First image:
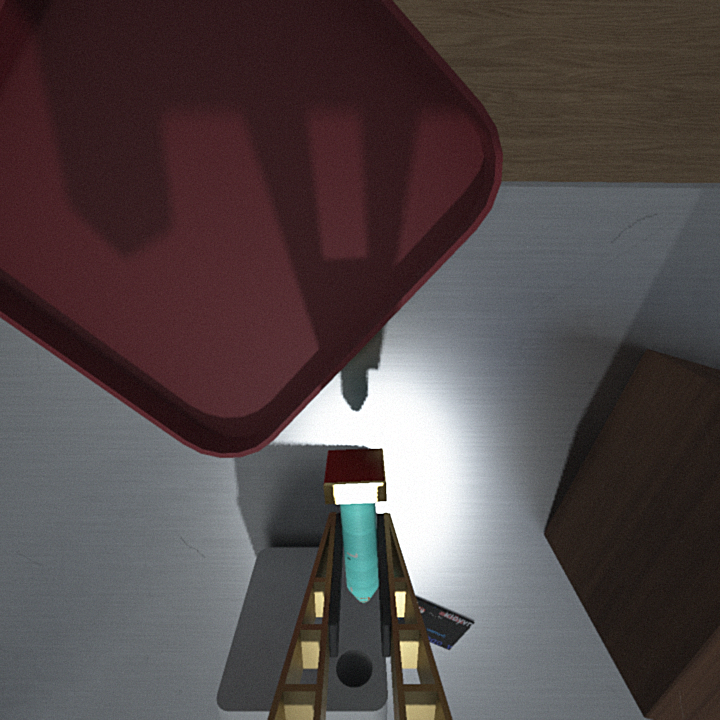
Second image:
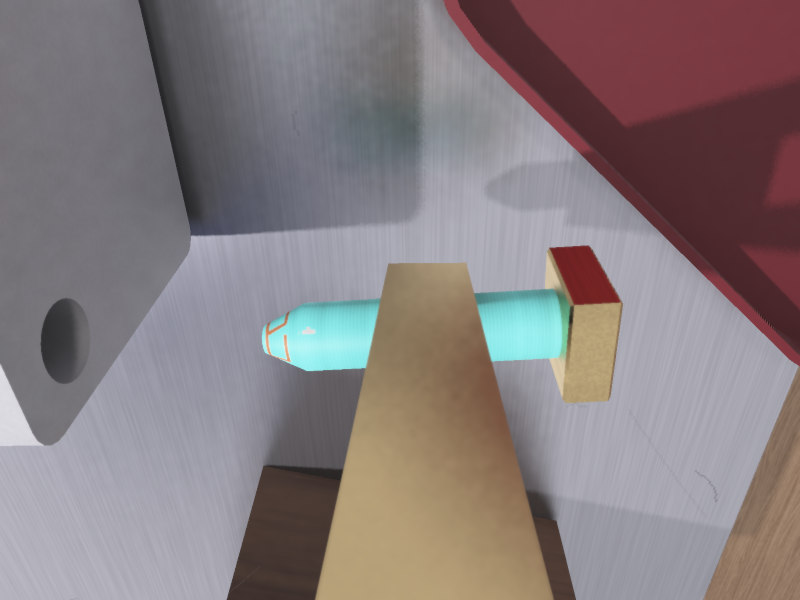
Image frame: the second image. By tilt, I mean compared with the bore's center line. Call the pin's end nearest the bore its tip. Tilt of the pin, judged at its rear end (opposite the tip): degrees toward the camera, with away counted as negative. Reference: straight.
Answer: 2°
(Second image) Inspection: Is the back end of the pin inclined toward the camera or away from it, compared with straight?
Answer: The back end is inclined 2° toward the camera.
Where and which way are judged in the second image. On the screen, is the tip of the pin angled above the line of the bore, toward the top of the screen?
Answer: No
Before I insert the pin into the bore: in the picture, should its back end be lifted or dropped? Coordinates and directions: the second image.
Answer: Dropped
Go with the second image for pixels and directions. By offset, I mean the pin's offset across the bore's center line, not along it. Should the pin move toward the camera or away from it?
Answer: toward
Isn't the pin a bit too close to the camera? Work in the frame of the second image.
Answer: No
